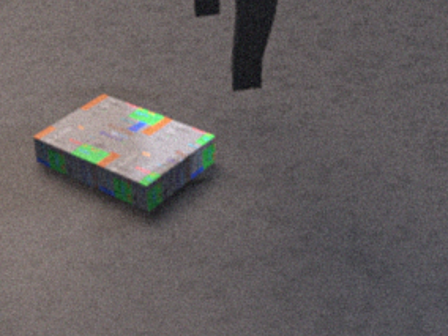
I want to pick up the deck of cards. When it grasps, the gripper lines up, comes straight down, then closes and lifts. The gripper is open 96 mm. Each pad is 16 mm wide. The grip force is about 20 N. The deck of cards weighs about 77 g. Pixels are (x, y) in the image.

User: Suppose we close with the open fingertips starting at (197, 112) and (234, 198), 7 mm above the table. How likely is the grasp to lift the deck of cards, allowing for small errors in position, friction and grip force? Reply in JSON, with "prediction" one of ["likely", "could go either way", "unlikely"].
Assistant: {"prediction": "unlikely"}
